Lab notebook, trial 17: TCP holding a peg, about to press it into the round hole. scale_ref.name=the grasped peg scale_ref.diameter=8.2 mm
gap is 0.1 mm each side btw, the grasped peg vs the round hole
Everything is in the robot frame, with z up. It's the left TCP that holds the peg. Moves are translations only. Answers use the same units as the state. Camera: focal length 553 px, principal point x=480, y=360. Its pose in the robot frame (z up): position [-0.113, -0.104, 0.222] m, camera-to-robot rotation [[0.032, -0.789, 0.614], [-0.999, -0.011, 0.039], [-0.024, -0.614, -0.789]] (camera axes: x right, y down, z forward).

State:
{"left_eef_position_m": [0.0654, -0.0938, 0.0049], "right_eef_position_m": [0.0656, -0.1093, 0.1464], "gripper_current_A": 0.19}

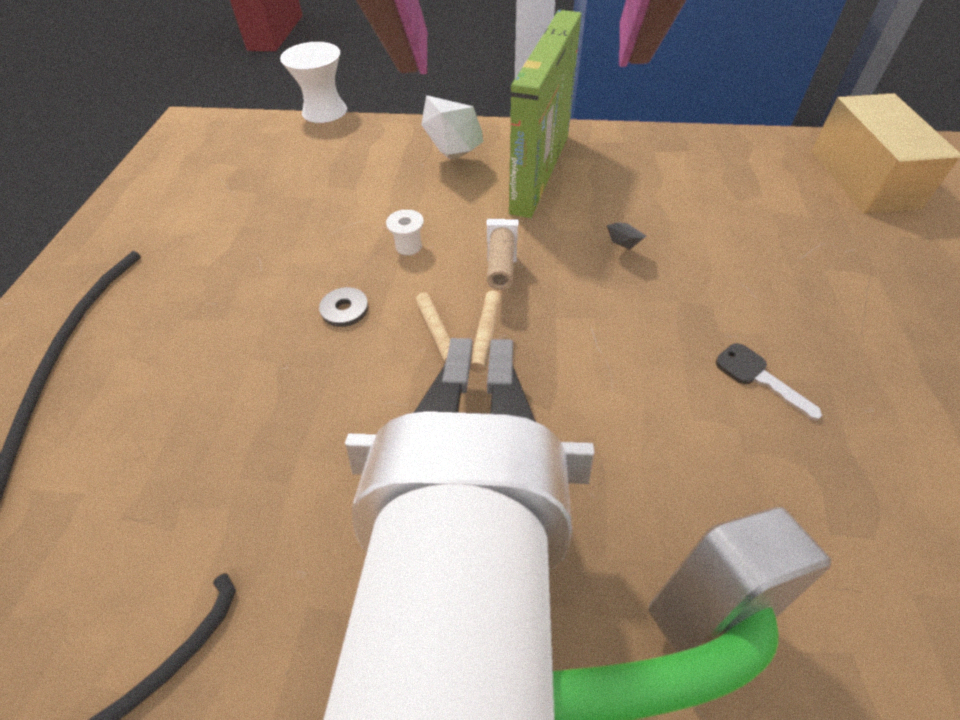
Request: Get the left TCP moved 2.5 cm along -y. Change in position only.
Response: [0.0000, -0.0250, 0.0000]
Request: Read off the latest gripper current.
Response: 0.19 A
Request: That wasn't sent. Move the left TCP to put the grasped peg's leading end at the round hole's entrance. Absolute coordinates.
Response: [0.0783, -0.0971, 0.0041]
